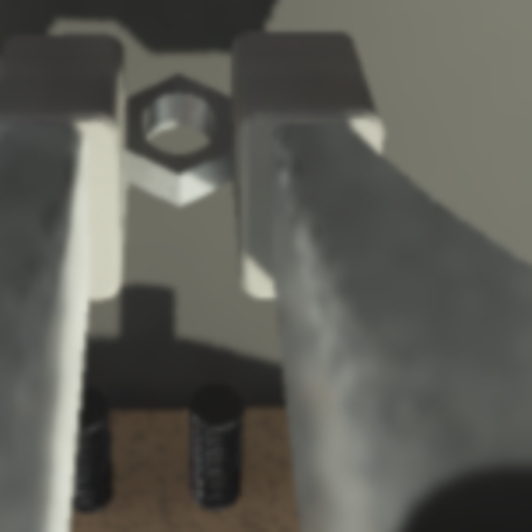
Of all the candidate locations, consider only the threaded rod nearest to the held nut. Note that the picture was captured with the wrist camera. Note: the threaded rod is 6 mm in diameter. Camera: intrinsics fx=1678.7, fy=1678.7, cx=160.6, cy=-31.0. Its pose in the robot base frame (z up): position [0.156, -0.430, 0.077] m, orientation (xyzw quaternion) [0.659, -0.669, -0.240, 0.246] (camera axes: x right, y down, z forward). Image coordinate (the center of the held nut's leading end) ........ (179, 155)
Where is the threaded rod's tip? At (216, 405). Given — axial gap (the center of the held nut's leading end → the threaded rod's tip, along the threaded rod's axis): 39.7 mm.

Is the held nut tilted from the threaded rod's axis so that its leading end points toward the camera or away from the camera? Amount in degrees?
Away, 9°
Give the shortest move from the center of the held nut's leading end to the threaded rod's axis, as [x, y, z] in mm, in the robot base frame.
[0.0, -3.9, -1.2]
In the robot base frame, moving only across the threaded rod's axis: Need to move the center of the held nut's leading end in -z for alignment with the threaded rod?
Yes
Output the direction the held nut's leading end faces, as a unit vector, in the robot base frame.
[-0.99, 0.01, -0.16]
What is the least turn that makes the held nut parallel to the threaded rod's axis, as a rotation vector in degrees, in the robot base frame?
[0, 9, 0]
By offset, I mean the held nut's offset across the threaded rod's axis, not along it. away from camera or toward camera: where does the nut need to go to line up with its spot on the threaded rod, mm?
away from camera, 1 mm
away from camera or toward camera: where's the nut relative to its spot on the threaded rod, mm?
toward camera, 1 mm
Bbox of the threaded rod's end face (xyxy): [189, 383, 244, 428]
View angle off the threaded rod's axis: 35°
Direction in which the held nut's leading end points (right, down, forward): [0.00, 0.65, 0.76]
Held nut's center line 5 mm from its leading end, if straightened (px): (178, 116)
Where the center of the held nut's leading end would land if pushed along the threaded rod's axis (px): (180, 415)
